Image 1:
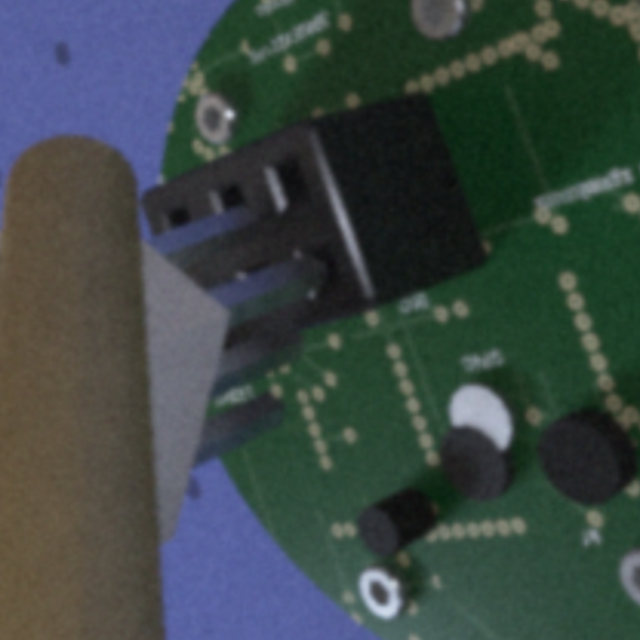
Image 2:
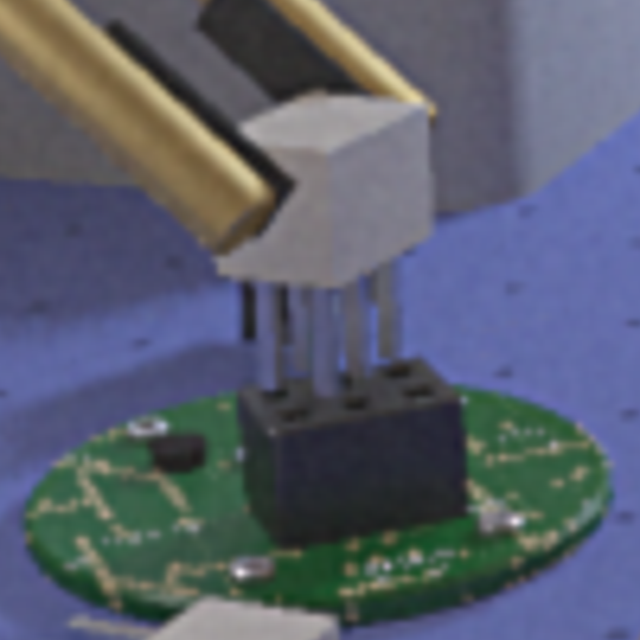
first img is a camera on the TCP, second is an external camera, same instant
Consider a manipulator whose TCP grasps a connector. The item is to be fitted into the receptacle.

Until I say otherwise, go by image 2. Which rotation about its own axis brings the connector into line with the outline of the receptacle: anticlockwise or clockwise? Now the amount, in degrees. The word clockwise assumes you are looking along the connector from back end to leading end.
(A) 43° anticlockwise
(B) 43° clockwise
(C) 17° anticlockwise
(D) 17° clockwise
B
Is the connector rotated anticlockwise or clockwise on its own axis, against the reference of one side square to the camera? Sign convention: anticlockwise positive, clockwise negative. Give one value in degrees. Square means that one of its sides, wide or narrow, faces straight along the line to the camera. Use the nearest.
-31
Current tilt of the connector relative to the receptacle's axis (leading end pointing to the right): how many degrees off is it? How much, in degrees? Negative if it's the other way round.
-1
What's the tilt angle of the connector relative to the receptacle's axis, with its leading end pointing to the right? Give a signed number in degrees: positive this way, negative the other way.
-1
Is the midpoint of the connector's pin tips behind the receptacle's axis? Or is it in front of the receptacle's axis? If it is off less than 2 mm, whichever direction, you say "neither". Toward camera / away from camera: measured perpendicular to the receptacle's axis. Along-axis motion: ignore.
behind
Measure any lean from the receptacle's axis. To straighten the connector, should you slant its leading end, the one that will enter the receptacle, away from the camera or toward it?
away
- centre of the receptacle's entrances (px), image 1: (244, 247)
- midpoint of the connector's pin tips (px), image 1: (263, 316)
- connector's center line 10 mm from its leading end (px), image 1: (181, 350)
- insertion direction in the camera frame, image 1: [0.78, -0.20, 0.60]
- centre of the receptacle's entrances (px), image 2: (348, 392)
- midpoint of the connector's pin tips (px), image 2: (333, 371)
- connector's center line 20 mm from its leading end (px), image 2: (324, 219)
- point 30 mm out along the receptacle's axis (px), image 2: (330, 165)
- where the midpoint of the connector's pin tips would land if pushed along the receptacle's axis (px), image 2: (333, 376)
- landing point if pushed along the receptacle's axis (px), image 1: (268, 314)
